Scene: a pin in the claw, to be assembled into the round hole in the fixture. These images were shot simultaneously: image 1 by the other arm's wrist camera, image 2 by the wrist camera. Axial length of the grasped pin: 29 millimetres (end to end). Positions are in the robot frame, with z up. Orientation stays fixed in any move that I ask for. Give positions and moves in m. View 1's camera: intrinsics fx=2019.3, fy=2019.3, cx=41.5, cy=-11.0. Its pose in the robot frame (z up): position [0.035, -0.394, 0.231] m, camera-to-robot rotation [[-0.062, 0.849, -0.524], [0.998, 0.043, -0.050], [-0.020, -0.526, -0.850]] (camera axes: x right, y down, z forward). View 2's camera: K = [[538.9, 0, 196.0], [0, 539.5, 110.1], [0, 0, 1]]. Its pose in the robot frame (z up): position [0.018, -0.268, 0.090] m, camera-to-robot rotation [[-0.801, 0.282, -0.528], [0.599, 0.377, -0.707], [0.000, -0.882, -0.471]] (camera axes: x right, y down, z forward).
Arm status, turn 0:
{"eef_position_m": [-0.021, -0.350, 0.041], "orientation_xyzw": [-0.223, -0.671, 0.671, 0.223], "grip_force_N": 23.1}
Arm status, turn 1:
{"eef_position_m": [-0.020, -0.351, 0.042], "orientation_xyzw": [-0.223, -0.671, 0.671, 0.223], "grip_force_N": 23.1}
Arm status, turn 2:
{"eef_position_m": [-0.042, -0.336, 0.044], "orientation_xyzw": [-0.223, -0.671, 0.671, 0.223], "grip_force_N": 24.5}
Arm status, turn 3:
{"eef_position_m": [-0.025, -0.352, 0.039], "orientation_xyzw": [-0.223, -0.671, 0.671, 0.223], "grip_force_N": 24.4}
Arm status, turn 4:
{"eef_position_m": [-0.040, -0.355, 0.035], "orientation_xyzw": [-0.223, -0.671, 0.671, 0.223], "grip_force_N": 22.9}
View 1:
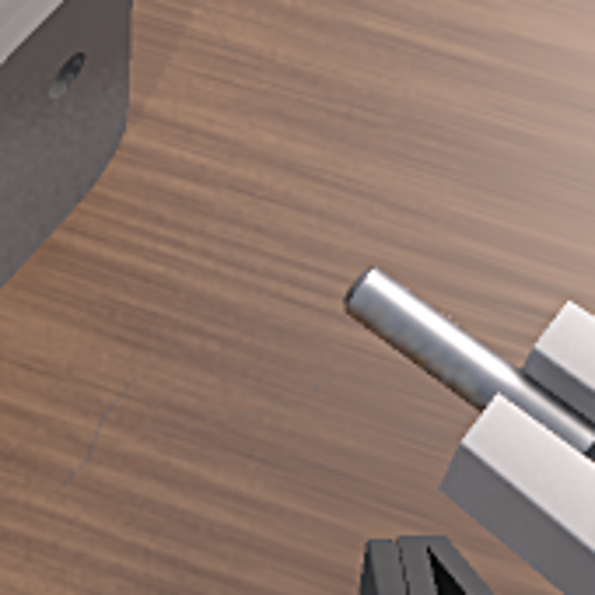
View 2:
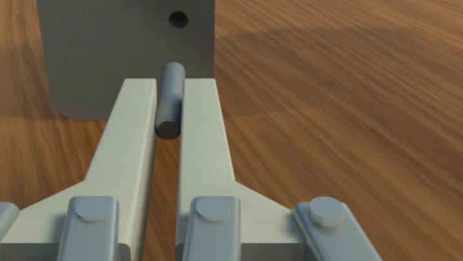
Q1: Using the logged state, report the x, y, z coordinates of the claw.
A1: [-0.040, -0.355, 0.035]
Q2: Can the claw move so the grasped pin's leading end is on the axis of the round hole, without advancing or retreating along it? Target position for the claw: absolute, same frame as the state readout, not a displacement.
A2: [-0.040, -0.355, 0.035]
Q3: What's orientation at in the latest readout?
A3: [-0.223, -0.671, 0.671, 0.223]
